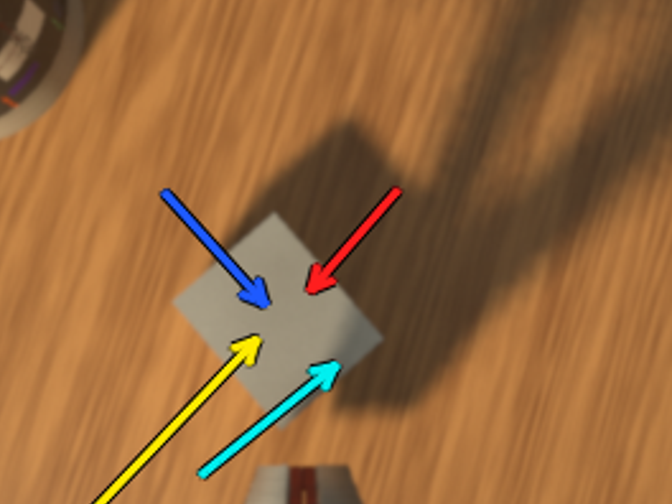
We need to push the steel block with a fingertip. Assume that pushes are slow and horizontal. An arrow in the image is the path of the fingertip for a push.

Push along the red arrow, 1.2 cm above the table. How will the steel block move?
It slides along with almost no turn.
